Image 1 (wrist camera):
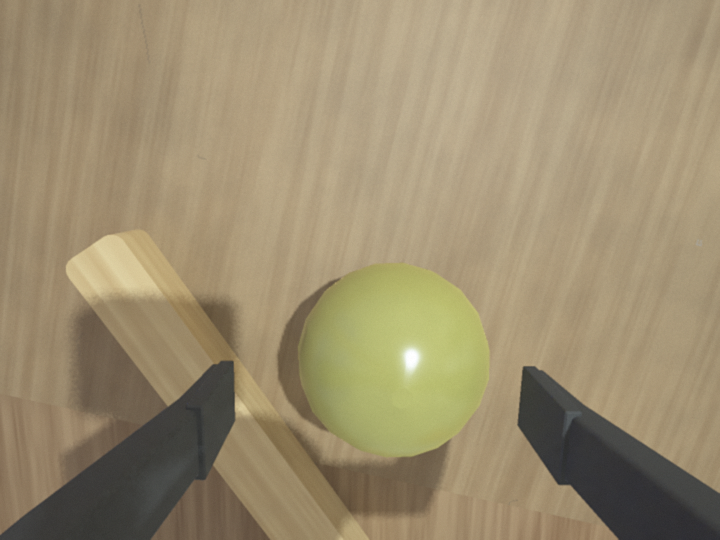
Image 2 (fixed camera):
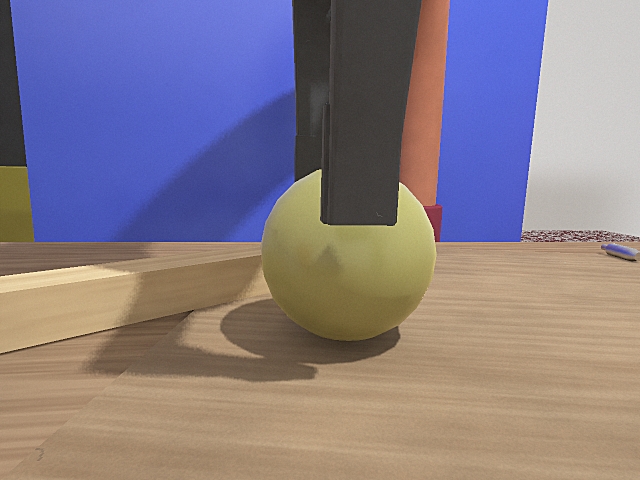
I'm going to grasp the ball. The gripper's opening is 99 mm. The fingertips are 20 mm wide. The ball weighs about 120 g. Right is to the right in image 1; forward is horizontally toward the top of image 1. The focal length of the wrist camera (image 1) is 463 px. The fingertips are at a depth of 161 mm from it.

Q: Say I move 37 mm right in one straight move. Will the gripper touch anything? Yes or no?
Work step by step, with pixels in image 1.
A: Path of the gripper's tip: (377, 393) to (483, 393)
Height above the table: 54 mm to 54 mm
After 27 mm, a finger hits the ball at (310, 366).
Answer: Yes

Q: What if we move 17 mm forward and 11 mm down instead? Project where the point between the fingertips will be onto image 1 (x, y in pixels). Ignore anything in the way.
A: (376, 337)
